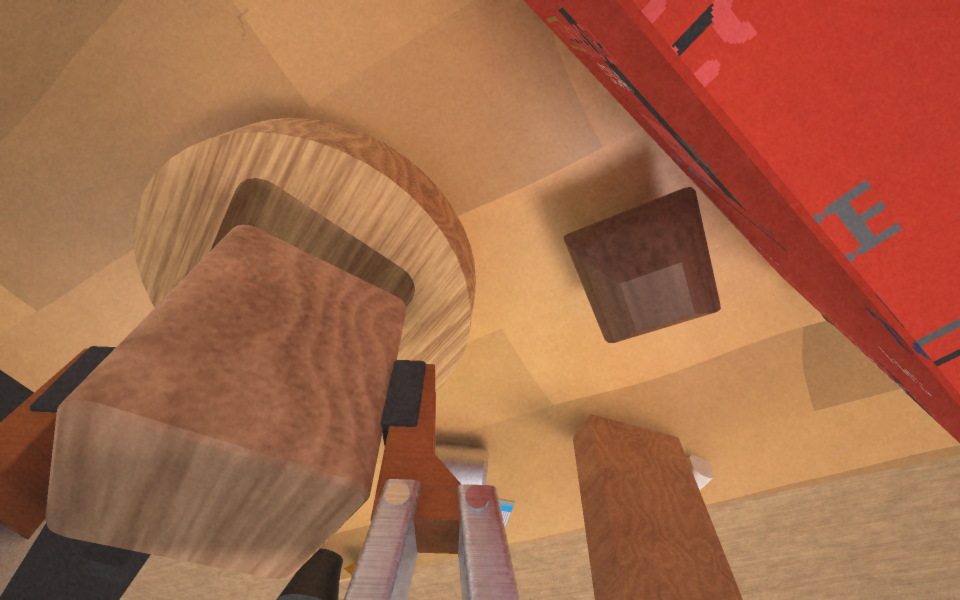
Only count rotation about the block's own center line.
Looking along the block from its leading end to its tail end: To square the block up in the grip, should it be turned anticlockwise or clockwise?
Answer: Clockwise

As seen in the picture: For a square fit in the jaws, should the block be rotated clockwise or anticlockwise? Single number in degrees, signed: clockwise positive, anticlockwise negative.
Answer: -31.0

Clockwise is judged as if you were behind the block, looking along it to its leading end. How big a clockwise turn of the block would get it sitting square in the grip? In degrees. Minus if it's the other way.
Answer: -31.0

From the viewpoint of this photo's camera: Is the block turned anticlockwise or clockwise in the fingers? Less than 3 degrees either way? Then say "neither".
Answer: Clockwise
